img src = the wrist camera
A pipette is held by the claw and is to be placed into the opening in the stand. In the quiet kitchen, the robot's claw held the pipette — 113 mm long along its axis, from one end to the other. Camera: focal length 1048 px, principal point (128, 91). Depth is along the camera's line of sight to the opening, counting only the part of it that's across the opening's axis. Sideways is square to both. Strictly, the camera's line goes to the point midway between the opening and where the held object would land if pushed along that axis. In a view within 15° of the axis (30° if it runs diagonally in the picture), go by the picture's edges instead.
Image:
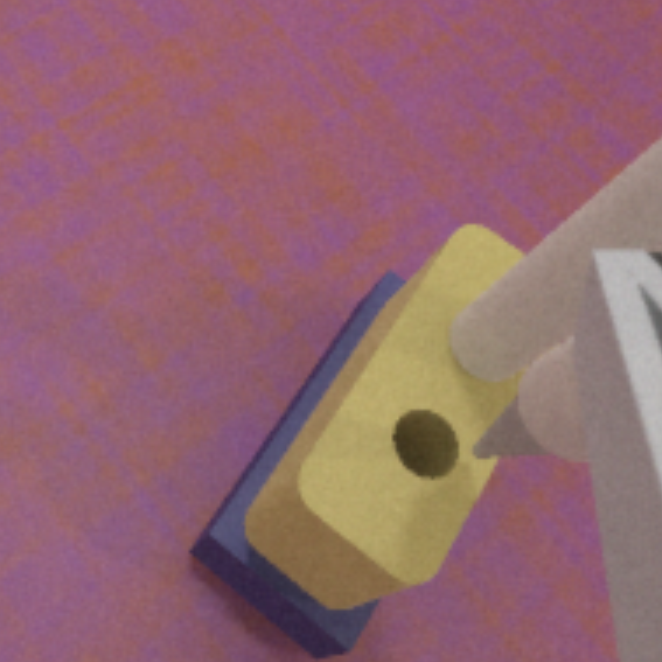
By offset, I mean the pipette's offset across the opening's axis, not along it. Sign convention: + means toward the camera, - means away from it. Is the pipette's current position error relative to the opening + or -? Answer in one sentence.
The error is -.
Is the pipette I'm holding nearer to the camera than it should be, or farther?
It's farther than it should be.
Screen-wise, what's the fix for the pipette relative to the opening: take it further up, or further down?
Take it further up on the screen.
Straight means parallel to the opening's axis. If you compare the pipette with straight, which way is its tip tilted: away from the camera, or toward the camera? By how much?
Away from the camera, 8.6 degrees
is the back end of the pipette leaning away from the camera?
no
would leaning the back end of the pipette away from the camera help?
yes
